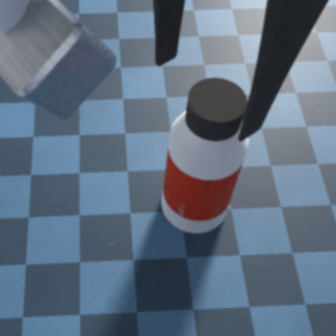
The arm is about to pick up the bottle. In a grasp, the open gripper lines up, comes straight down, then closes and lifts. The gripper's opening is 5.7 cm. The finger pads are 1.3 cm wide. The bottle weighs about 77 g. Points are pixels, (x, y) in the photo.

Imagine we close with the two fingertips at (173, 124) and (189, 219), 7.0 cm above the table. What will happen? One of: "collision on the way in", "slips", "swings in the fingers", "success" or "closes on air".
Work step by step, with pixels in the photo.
Way in: a finger hits the bottle at (191, 87).
Answer: collision on the way in
